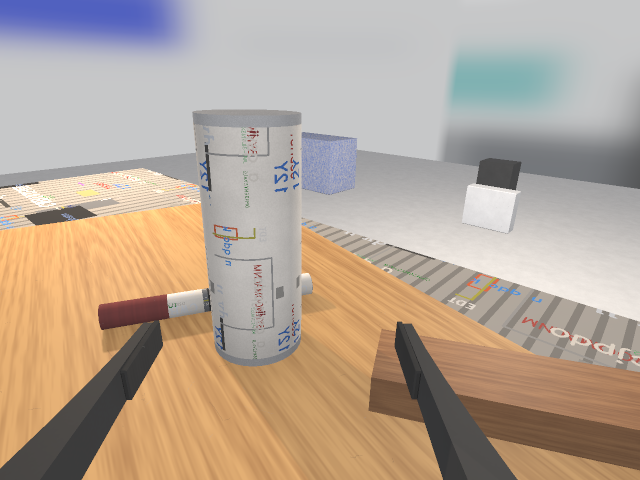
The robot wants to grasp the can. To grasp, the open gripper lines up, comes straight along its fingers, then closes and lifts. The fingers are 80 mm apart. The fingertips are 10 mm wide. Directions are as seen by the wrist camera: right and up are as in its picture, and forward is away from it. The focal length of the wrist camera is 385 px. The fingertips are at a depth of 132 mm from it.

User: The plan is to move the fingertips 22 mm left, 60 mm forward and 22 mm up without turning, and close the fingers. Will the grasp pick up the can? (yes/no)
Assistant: no

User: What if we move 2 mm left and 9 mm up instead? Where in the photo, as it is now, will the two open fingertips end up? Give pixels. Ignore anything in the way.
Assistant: (154, 306) and (388, 307)

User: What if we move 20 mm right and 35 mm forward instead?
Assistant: (241, 313) and (426, 314)

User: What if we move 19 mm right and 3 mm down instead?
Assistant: (218, 341) and (451, 341)

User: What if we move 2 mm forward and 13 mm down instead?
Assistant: (163, 370) and (394, 370)

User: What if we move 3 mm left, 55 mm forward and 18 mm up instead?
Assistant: (202, 267) and (367, 268)

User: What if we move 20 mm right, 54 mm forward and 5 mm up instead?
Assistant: (249, 295) and (414, 296)

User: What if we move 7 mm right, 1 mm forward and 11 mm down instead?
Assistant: (183, 363) and (414, 363)
